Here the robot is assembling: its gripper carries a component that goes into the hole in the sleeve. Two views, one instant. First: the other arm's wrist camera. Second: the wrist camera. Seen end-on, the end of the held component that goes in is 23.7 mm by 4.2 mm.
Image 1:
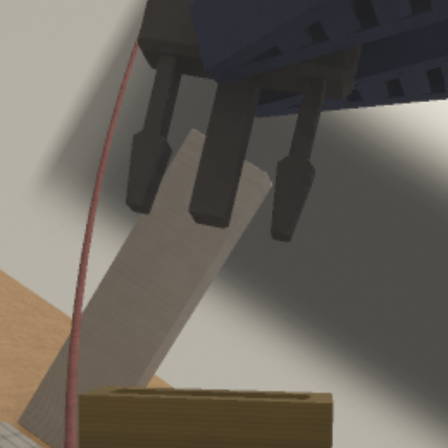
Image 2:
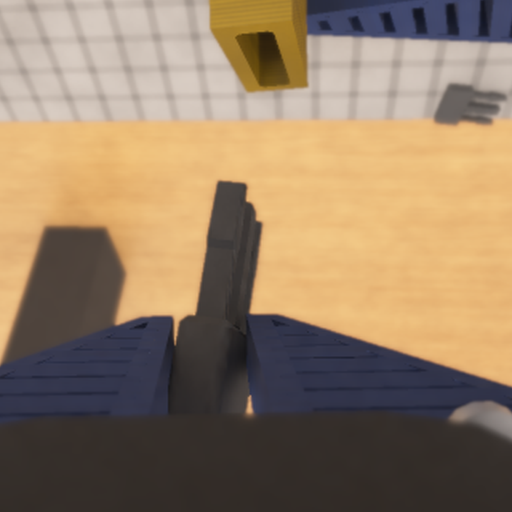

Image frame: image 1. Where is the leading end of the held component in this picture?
(207, 222)
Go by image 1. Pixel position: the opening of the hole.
(209, 393)
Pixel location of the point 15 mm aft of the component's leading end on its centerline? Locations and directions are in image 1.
(234, 107)
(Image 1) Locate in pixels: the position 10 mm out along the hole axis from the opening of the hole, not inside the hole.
(210, 313)
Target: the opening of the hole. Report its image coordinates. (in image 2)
(265, 62)
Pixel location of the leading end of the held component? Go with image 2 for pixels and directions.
(242, 204)
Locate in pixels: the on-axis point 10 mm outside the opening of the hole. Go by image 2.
(267, 127)
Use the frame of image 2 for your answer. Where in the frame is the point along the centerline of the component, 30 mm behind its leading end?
(211, 402)
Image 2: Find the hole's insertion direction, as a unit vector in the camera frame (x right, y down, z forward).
[-0.02, -1.00, 0.06]
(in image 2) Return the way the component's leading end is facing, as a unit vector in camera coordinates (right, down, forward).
[0.16, -0.96, 0.22]
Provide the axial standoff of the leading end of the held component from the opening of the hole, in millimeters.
21.5 mm
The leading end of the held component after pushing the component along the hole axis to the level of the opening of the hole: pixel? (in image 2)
(239, 67)
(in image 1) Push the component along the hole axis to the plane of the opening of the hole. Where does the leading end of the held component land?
(205, 390)
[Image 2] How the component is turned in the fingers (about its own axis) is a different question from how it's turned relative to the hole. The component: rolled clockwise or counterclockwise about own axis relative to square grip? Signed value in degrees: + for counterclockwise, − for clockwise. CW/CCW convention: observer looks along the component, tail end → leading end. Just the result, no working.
11
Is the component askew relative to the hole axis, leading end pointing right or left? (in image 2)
Right
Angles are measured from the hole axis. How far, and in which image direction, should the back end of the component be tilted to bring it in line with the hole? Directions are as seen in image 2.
9° to the right
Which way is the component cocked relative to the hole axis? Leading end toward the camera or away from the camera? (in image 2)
Away
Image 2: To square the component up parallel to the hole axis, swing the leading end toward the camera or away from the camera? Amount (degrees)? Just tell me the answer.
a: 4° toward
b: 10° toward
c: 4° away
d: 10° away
b
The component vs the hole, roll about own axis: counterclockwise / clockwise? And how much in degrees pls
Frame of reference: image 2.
Clockwise, 1°
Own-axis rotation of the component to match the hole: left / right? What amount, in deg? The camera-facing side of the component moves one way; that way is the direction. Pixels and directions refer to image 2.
Left, 1°
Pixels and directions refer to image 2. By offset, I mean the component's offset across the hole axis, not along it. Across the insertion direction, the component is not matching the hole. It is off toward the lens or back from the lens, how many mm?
Back from the lens, 1.8 mm.
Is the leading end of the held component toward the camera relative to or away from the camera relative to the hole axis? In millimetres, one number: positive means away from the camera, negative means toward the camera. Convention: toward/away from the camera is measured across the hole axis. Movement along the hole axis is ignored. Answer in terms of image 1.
4.4
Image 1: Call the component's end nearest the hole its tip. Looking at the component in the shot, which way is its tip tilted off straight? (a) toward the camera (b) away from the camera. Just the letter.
a
